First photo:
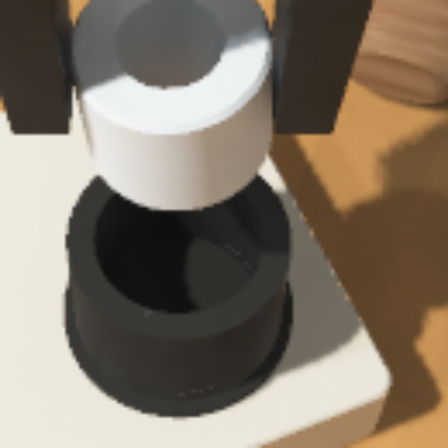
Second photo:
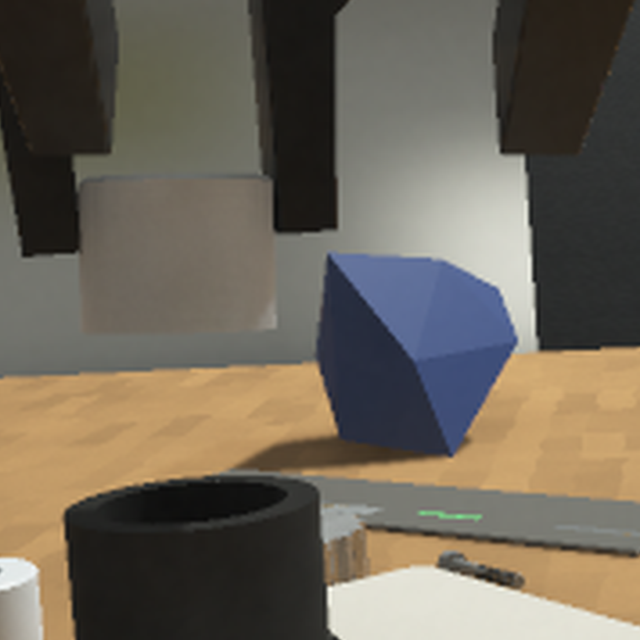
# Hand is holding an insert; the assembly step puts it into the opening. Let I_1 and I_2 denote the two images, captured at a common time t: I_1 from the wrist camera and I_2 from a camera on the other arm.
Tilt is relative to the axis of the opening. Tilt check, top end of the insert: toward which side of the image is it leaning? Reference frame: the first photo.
Left

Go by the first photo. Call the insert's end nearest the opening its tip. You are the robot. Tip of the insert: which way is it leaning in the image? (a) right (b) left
a

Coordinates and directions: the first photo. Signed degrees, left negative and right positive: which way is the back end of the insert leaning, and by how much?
-3.8°

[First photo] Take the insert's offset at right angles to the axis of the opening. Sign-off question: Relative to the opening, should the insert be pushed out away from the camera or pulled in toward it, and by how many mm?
In toward the camera, 3.2 mm

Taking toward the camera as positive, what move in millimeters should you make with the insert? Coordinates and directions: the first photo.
3.2 mm

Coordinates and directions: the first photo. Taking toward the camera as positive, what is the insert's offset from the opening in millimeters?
-3.2 mm

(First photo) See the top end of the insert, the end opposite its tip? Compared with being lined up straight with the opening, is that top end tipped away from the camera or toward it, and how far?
Toward the camera, 3.7 degrees.

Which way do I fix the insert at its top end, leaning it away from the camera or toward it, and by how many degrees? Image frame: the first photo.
Away from the camera, 3.7°
